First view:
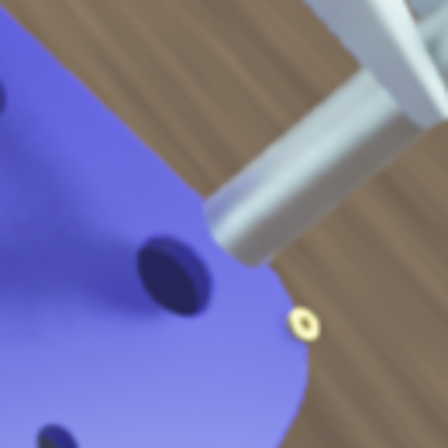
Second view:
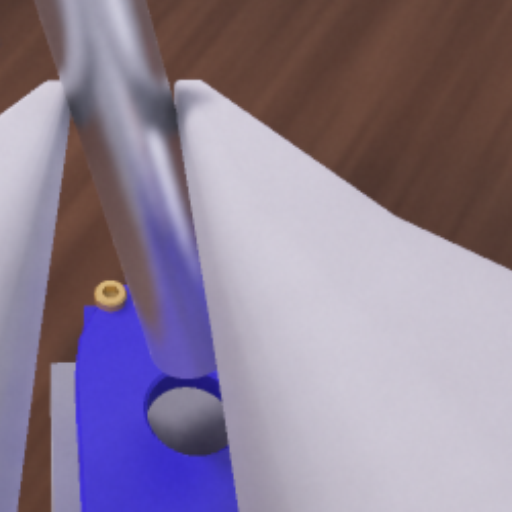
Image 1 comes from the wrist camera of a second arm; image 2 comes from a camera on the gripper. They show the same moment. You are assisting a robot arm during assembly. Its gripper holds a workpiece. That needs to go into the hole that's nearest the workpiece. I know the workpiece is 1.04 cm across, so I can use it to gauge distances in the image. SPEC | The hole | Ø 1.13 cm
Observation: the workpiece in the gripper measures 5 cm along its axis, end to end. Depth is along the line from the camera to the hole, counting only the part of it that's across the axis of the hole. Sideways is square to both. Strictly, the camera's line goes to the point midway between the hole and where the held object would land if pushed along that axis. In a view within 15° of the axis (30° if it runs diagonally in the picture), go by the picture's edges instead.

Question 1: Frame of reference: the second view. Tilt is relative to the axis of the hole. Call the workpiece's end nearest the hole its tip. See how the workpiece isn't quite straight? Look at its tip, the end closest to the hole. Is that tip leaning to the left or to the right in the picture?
Right

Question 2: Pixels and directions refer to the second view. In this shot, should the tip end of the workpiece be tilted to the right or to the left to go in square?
It should be tilted to the left.

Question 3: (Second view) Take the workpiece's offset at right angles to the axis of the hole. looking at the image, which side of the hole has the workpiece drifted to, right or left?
left
